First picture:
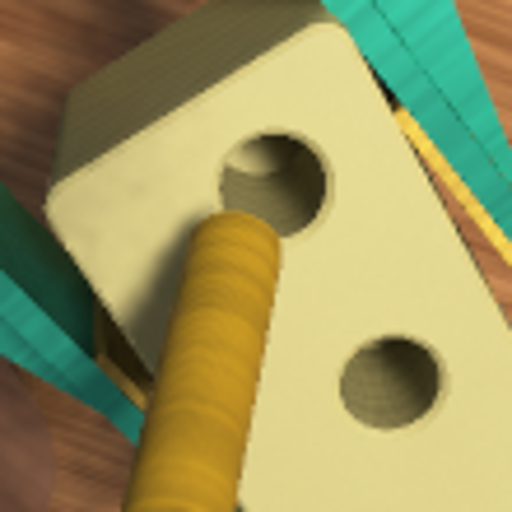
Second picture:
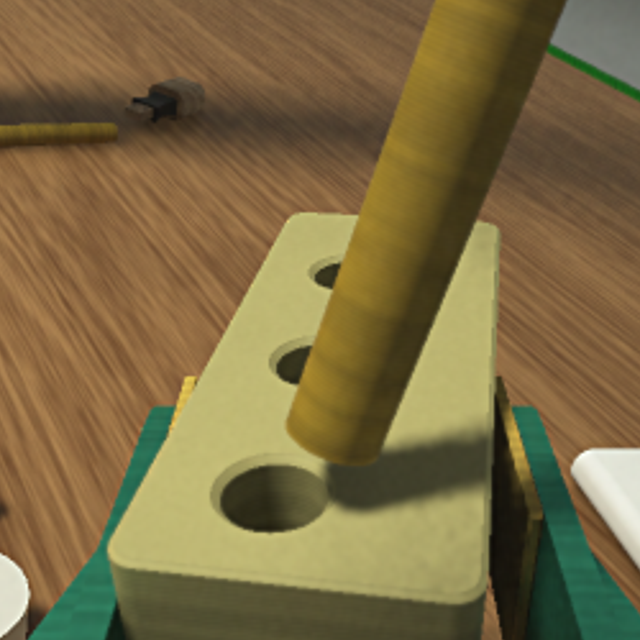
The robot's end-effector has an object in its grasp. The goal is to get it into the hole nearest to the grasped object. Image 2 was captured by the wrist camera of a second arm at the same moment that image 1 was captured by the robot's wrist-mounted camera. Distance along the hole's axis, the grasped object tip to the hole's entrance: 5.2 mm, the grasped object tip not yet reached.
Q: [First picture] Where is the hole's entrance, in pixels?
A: [273, 190]
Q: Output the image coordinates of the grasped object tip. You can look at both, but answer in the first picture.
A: [234, 251]
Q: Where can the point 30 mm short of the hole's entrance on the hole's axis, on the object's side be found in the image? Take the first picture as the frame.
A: [300, 317]
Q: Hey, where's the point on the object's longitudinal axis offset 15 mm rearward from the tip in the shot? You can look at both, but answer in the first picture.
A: [209, 365]
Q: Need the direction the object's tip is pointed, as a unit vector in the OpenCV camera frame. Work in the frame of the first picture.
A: [0.16, -0.75, 0.64]
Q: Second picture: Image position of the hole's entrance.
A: [274, 490]
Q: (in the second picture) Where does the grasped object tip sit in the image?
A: [332, 437]
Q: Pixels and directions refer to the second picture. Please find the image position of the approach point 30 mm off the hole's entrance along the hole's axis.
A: [252, 146]
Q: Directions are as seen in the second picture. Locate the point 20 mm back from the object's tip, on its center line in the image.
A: [418, 213]
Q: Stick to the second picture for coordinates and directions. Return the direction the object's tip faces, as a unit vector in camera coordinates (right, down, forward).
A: [-0.33, 0.85, 0.41]
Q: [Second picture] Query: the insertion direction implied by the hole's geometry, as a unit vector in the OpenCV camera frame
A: [0.01, 0.83, 0.55]
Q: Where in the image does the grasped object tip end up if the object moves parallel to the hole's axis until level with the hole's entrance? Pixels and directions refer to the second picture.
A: [333, 486]
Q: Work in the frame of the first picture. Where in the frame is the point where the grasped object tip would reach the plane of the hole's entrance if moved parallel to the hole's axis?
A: [232, 231]
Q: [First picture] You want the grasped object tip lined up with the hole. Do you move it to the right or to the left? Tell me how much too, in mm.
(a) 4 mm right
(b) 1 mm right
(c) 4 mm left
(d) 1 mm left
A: a
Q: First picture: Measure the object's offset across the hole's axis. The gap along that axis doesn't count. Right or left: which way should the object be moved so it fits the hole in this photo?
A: right
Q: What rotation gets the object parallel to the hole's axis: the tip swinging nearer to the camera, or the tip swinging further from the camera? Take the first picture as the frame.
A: further
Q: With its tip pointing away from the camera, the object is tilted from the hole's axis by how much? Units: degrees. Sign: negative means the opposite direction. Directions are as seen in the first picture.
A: -16
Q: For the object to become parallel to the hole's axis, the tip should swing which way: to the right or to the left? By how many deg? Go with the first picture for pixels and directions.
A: 13° left
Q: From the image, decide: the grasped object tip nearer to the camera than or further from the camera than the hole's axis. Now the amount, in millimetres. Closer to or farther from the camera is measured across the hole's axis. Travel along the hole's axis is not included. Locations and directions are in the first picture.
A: 3 mm further
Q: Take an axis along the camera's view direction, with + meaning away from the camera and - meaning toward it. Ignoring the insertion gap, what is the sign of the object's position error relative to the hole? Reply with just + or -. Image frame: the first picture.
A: +
